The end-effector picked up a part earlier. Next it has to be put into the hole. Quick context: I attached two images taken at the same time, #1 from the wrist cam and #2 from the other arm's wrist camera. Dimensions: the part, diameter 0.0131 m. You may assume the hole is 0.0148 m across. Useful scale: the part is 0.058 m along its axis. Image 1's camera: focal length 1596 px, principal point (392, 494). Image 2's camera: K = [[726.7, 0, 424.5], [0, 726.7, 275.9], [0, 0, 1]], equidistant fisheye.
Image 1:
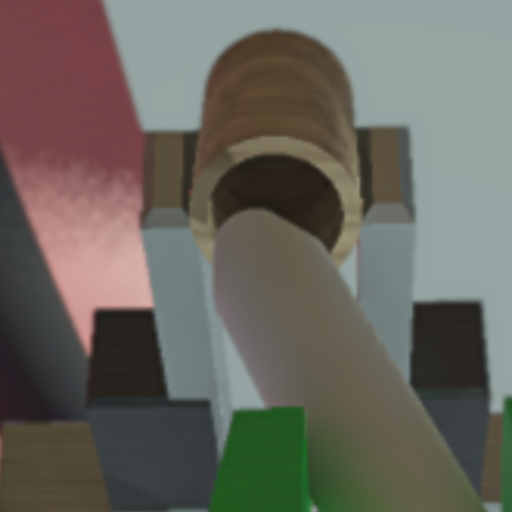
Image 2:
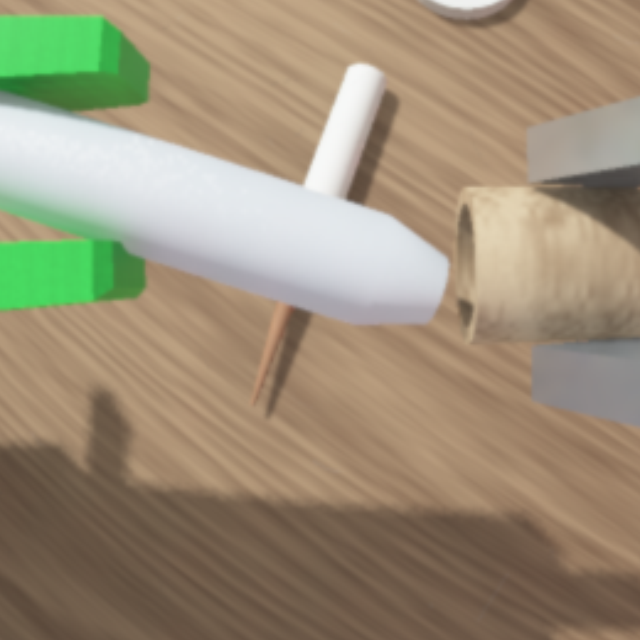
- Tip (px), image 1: (249, 241)
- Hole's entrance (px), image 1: (275, 216)
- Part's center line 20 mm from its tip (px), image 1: (311, 352)
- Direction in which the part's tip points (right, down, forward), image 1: [-0.36, -0.65, 0.67]
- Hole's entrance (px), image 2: (465, 265)
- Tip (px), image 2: (435, 290)
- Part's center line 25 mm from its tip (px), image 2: (227, 223)
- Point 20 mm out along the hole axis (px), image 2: (294, 269)
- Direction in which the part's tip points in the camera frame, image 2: [0.93, 0.30, 0.22]
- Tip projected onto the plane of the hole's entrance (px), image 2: (467, 289)
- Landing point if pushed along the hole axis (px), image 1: (250, 225)
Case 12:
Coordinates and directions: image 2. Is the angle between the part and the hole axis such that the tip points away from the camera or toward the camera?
Away
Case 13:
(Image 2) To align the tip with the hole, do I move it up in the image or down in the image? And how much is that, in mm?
2.8 mm up
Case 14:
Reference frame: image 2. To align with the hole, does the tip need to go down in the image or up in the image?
Up
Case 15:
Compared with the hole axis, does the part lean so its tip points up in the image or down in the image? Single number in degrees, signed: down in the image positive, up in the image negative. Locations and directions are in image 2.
19
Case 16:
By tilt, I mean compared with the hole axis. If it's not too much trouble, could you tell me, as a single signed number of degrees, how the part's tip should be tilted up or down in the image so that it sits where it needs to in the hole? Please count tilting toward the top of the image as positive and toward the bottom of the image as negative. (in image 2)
+19°
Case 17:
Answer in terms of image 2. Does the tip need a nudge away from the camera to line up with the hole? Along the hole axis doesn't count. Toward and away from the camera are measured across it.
Yes
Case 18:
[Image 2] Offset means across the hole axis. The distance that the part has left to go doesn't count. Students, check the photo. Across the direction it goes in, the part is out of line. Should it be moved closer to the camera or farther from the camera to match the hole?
Farther
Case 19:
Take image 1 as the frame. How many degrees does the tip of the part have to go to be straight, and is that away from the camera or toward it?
6°, away from the camera
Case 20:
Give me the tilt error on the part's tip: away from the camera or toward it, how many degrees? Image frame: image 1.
Toward the camera, 6°
